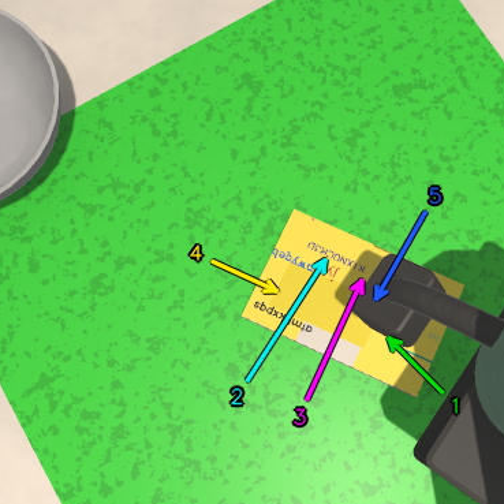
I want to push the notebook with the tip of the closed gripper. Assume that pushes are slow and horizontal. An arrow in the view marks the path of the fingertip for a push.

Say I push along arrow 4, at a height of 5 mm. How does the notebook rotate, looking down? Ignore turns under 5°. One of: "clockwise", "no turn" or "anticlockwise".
no turn
